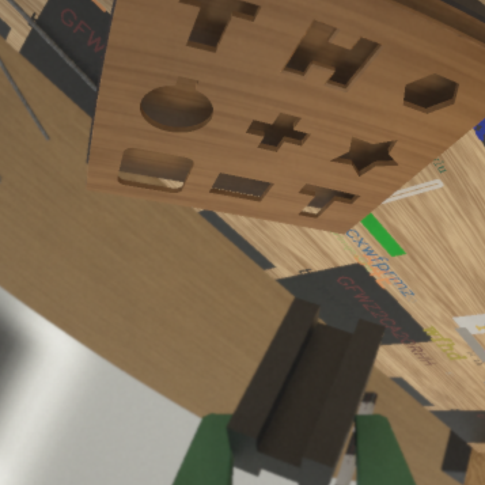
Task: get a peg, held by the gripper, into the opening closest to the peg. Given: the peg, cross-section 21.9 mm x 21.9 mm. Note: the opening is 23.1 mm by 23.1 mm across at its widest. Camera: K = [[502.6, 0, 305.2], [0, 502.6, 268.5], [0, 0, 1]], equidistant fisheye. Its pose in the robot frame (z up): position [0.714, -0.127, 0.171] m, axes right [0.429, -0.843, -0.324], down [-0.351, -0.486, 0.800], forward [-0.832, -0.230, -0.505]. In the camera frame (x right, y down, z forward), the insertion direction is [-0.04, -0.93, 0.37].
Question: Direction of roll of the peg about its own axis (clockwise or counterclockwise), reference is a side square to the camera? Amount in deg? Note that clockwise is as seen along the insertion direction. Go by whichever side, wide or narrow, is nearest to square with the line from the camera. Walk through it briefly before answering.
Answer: Across its tip, its midline runs from (292, 325) to (377, 353)
Square to the camera, that would run from (293, 322) to (376, 357)
So it's rolled about 7° counterclockwise
So: Counterclockwise, 7 deg
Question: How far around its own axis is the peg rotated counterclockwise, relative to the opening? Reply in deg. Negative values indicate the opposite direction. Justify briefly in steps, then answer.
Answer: Across its tip, its midline runs from (292, 325) to (377, 353)
Matched to the opening, that would run from (297, 315) to (370, 363)
So it's rolled about 26° counterclockwise
So: 26
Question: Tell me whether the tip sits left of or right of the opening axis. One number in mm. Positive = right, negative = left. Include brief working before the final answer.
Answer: Tip at (334, 339), opening at (331, 58)
Gap along the axis ≈ 86.7 mm
Pushed straight in, it lands at (318, 72)
Its miss has a component of 14.7 px left
Scale that way ≈ 3.15 px/mm
Offset = 14.7 / 3.15 = 4.7 mm
So: -4.7
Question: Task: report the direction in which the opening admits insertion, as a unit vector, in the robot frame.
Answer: [0.00, 0.39, -0.92]
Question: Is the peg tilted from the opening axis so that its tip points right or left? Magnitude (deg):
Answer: Right, 21 deg
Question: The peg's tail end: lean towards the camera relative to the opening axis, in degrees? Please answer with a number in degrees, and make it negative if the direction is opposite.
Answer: 25
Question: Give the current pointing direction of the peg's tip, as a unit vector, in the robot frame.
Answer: [-0.16, -0.13, -0.98]
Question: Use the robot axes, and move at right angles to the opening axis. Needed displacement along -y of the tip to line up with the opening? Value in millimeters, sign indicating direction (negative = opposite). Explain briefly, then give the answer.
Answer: Move right ≈ 4.7 mm, along [0.51, -0.79, -0.34]
Move farther from the camera ≈ -6.0 mm, along [-0.86, -0.47, -0.20]
y: 4.7 × -0.79 + -6.0 × -0.47 = -0.9 mm
So: 0.9
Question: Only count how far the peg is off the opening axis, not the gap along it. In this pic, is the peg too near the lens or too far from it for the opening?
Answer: Too far
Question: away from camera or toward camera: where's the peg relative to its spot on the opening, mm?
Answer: away from camera, 6.0 mm
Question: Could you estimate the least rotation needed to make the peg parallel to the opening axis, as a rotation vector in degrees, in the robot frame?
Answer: [30, -9, -4]
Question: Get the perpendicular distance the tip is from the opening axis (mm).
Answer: 7.6 mm
